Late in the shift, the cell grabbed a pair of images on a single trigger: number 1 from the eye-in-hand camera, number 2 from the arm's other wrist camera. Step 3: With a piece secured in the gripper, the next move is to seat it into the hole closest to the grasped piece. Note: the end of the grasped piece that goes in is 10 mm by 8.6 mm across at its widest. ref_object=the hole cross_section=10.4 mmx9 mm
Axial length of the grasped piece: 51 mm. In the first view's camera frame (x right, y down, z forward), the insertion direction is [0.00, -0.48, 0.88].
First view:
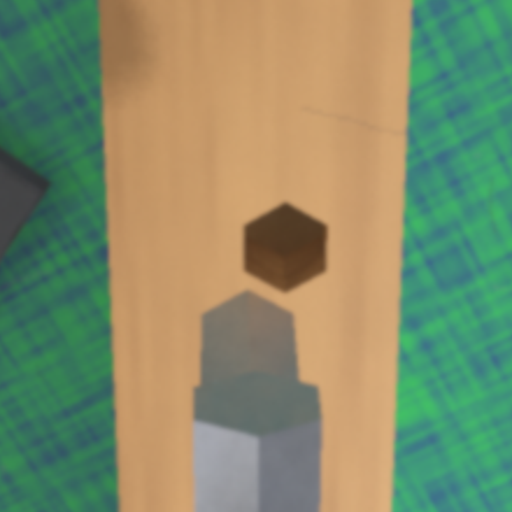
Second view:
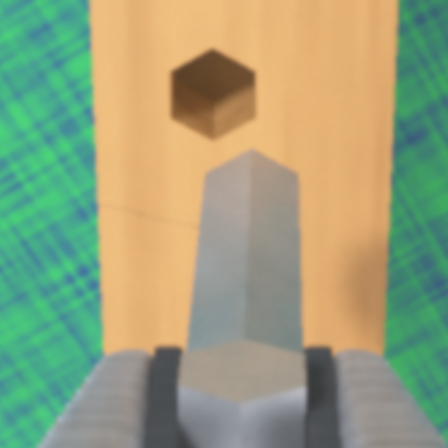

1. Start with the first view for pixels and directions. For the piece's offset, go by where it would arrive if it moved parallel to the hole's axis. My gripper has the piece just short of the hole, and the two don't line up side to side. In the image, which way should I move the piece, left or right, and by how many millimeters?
Right, 4.0 mm
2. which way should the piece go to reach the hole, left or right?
right
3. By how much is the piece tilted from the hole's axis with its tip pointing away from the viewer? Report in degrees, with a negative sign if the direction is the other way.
-3
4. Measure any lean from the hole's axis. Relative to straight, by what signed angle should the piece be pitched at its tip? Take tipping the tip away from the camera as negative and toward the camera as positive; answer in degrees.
-3°
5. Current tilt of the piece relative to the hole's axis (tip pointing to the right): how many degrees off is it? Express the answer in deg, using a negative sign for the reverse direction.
-1
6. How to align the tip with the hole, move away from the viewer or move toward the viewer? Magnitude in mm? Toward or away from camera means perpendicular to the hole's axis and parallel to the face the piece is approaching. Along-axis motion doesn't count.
away, 0.5 mm
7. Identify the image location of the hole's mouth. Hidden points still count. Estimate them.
x=285, y=248
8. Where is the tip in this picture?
x=247, y=335
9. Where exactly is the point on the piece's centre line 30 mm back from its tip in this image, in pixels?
x=252, y=492
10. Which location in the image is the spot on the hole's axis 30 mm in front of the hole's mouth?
x=290, y=357
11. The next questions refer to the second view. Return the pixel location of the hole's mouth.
x=213, y=95
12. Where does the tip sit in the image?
x=251, y=196
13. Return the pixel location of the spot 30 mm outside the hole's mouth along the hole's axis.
x=208, y=211
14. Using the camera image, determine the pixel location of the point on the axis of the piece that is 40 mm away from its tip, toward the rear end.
x=244, y=392
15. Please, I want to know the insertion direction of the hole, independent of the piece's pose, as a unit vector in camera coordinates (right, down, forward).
[0.00, -0.48, 0.88]
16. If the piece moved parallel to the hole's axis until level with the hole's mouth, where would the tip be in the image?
x=250, y=98
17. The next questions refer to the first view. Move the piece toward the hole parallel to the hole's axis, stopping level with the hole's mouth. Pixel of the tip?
x=248, y=244
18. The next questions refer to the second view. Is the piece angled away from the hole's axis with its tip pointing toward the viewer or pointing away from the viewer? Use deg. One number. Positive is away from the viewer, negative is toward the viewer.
2
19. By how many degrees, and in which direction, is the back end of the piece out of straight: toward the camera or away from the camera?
2°, toward the camera
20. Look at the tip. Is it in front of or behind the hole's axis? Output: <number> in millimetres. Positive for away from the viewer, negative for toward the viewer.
0.3
